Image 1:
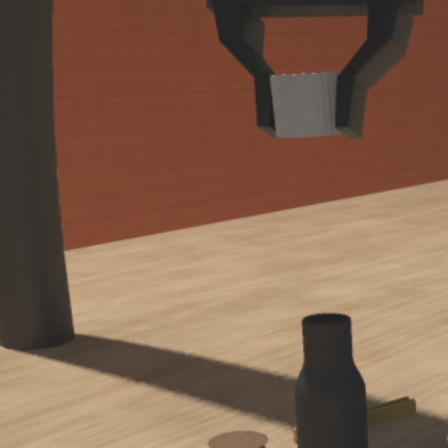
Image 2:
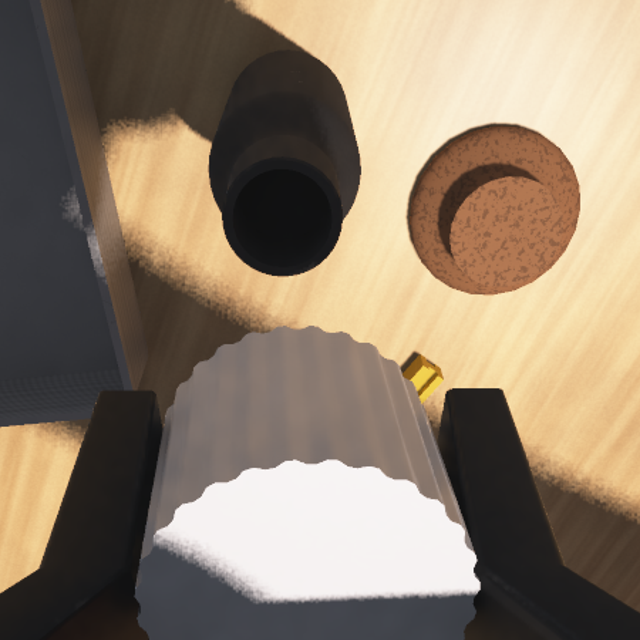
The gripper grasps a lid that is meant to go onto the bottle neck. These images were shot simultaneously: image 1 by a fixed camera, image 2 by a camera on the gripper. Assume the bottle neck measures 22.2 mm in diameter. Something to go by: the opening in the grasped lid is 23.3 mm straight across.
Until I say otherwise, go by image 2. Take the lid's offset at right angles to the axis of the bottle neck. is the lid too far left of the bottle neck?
no
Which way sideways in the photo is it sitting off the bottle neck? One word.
right
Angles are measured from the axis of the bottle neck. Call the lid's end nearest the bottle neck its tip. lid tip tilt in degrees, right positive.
-2.5
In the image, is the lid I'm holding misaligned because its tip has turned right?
No
